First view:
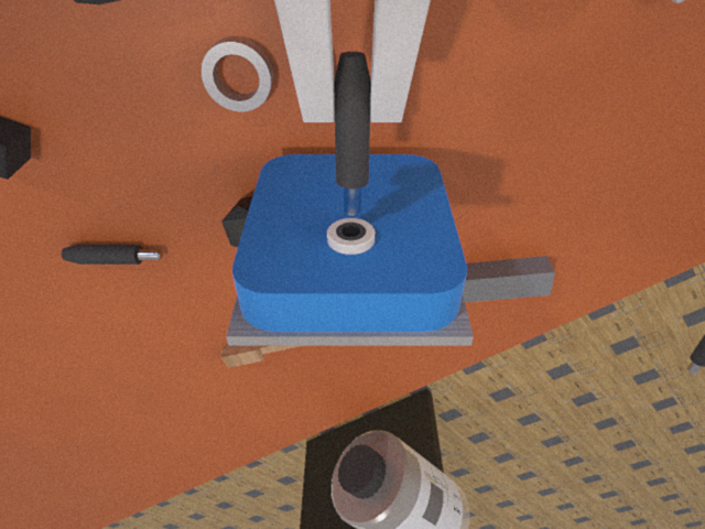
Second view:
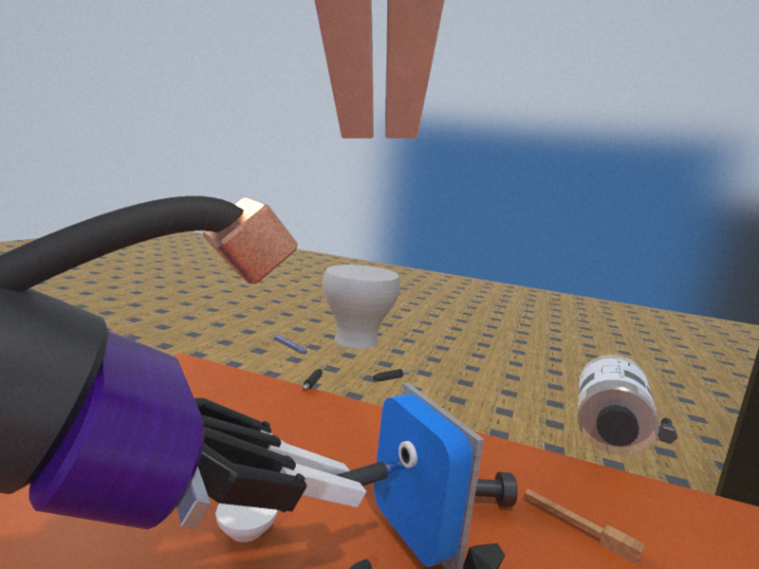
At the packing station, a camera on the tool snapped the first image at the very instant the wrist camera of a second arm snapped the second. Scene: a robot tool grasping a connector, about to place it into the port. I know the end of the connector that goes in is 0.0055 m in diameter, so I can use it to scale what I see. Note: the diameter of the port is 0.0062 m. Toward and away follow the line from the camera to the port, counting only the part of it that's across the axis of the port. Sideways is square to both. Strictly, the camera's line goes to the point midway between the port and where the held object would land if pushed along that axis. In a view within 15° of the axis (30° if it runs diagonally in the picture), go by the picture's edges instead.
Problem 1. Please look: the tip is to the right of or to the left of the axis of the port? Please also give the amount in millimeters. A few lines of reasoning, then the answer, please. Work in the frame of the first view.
Tip at (352, 212), port at (351, 231)
Gap along the axis ≈ 3.1 mm
Pushed straight in, it lands at (352, 220)
Its miss has a component of 1.3 px right
Scale that way ≈ 3.16 px/mm
Offset = 1.3 / 3.16 = 0.4 mm
Answer: Right, 0.4 mm
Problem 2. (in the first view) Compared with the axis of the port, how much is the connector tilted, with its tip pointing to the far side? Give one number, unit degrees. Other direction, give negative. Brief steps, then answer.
Tip at (352, 212)
30 mm back along its center line: (352, 119)
If it were straight, that would be at (352, 121)
The difference has a component of 2.2 px to the far side
At about 1.53 px/mm, that's 2.2 / 1.53 = 1.4 mm
Its rear end leans asin(1.4 / 30) = 3° that way, so its tip points to the near side
Answer: -3
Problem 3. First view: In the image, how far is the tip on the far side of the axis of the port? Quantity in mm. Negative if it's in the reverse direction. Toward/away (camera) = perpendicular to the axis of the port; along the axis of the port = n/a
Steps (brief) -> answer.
The first view: tip at (352, 212), port at (351, 231)
The second view: tip at (399, 464), port at (405, 455)
Let g be the gap along the axis, d the offset away from the first view's camera, and s the offset to the right in the first view
s ≈ 0.4 mm
In the first view it looks 6.0 mm out along the axis: 0.8 g + 0.6 d = 6.0
In the second view it looks 4.4 mm across the axis (down is positive): 0.78 d - 0.62 s = 4.4
Solving: g = 3.0 mm, d = 6.0 mm
Answer: 6.0
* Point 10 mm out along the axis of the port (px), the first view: (350, 204)
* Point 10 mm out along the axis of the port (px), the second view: (390, 458)
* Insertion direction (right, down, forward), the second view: [0.86, -0.03, 0.51]
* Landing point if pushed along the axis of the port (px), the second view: (403, 463)
